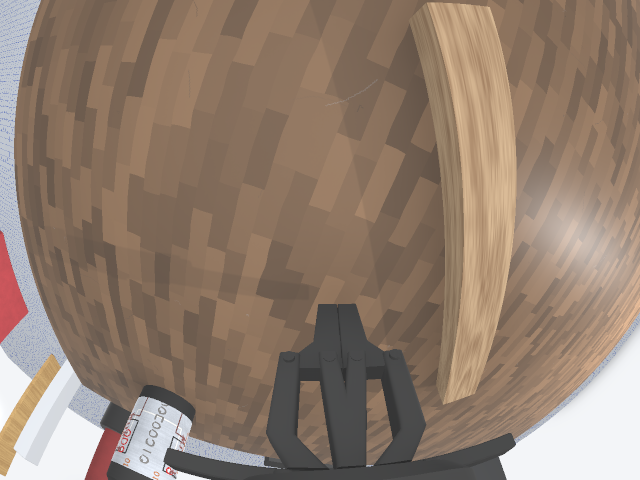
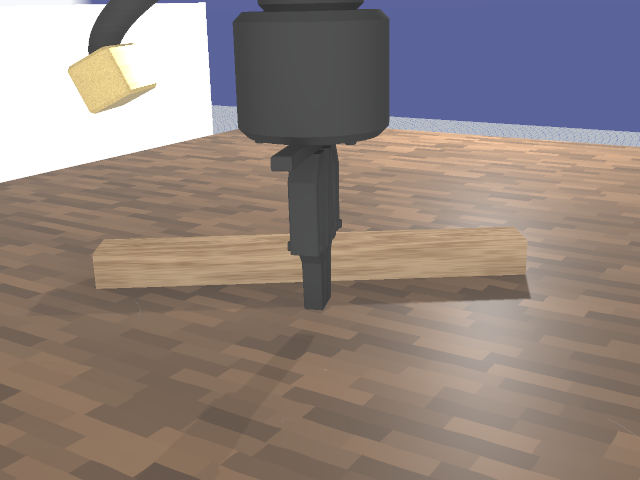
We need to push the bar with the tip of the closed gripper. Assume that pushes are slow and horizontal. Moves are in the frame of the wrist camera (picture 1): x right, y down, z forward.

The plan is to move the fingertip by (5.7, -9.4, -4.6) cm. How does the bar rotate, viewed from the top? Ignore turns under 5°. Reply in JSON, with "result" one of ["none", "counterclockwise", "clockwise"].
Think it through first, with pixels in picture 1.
The push goes from (336, 311) to (481, 91).
In picture 1, it goes mostly up.
The center of mass is at (476, 272).
The push's line passes left of the center of mass.
Pushing up, left of the center of mass, turns it clockwise.
Answer: {"result": "clockwise"}

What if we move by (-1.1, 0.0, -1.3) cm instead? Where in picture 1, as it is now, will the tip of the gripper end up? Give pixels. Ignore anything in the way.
(312, 319)
